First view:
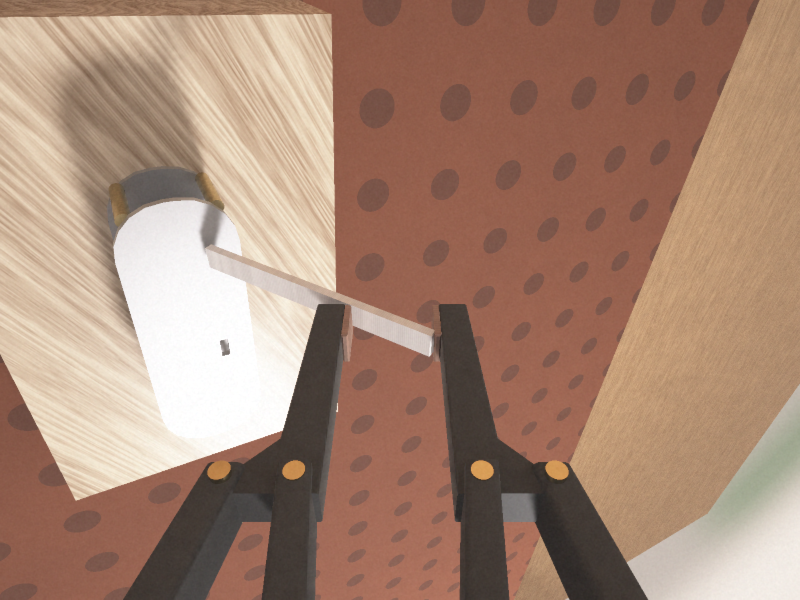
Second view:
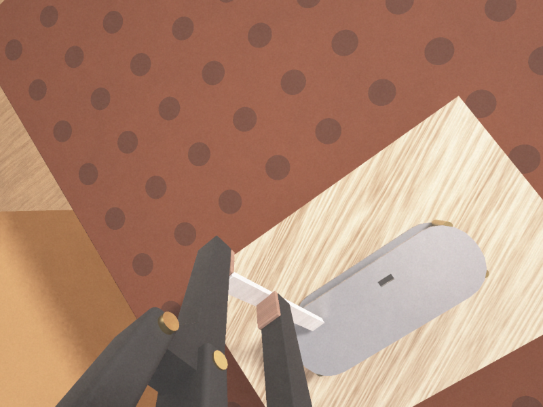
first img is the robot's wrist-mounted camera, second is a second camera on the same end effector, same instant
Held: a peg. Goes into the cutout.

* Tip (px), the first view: (209, 255)
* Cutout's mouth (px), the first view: (225, 347)
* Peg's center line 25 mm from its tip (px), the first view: (266, 278)
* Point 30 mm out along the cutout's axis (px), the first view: (244, 398)
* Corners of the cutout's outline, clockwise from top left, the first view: (219, 340), (228, 338), (230, 354), (222, 356)
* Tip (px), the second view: (317, 324)
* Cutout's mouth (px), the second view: (385, 280)
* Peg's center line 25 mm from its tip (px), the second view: (297, 315)
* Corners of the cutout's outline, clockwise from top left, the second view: (377, 282), (390, 273), (394, 278), (381, 287)
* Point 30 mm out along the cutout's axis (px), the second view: (392, 294)
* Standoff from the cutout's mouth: 2.3 mm
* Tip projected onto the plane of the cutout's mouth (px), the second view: (317, 323)
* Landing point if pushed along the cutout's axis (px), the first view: (208, 252)

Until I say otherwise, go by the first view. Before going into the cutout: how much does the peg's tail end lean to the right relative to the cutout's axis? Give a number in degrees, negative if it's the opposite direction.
33

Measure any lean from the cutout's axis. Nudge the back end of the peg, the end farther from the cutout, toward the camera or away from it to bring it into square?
Toward the camera

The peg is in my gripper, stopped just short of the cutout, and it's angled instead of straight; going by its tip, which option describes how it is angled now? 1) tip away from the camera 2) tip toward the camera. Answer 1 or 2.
2

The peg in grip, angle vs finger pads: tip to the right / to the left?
Left

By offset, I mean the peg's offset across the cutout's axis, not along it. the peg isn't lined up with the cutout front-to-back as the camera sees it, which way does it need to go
back, away from the camera

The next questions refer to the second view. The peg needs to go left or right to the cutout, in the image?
Right

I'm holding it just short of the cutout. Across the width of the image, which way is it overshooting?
To the left.
